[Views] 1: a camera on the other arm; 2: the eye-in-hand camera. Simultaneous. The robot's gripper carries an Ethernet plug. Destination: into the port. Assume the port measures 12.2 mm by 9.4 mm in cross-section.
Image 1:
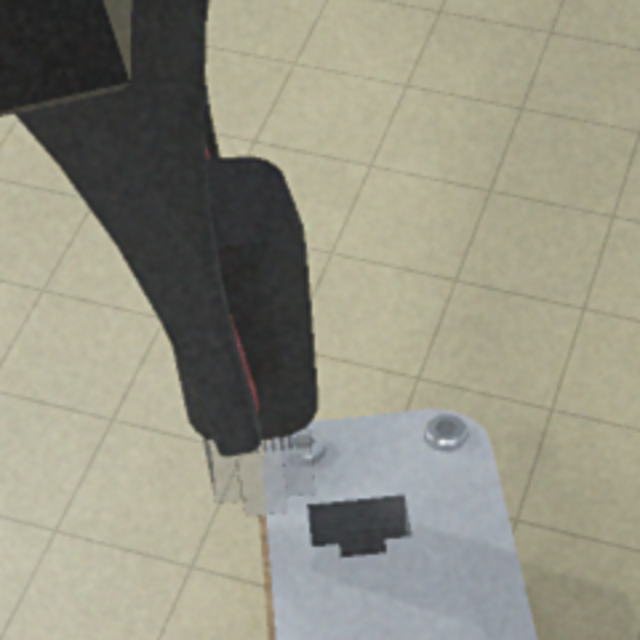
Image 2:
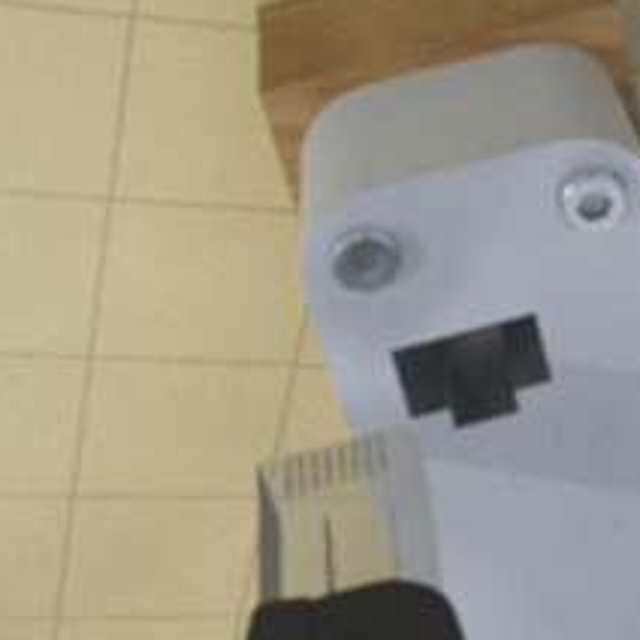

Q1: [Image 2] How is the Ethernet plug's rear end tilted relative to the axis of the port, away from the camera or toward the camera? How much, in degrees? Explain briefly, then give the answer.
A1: Leading end at (344, 468)
10 mm back along its center line: (352, 583)
If it were straight, that would be at (346, 568)
The difference has a component of 17.3 px away from the camera
At about 11.09 px/mm, that's 17.3 / 11.09 = 1.6 mm
Its rear end leans asin(1.6 / 10) = 9° that way, so its leading end points toward the camera
Answer: 9 degrees away

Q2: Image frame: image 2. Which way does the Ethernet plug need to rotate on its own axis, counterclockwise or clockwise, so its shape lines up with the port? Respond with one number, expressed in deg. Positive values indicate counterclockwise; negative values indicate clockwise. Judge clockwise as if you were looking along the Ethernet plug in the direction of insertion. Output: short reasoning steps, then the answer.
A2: Across its leading end, its midline runs from (269, 488) to (419, 447)
Matched to the port, that would run from (269, 488) to (419, 447)
So it's rolled about 0°
Answer: 0

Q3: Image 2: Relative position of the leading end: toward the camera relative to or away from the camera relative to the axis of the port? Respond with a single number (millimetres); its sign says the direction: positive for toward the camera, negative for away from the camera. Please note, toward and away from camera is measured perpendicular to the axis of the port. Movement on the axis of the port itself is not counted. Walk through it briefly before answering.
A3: Image 2: leading end at (344, 468), port at (472, 366)
Image 1: leading end at (263, 477), port at (359, 520)
Let g be the gap along the axis, d the offset away from image 2's camera, and s the offset to the right in image 2
s ≈ -10.7 mm
In image 2 it looks 5.6 mm out along the axis: 0.61 g + 0.79 d + 0.06 s = 5.6
In image 1 it looks 5.7 mm out along the axis: 0.69 g - 0.72 d - 0.08 s = 5.7
Solving: g = 8.5 mm, d = 1.4 mm
Answer: -1.4

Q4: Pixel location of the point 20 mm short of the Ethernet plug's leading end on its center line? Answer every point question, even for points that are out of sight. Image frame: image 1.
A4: (247, 362)

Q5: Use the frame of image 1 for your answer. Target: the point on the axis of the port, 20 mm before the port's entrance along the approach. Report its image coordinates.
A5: (350, 395)

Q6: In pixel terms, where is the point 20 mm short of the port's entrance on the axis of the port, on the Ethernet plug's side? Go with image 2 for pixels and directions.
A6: (501, 547)

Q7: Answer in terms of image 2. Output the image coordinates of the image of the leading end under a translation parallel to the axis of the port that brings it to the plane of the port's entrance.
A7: (343, 396)

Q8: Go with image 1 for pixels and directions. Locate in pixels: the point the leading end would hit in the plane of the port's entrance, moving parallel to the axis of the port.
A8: (270, 527)

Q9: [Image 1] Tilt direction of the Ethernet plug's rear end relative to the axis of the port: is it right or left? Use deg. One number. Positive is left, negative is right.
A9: 0
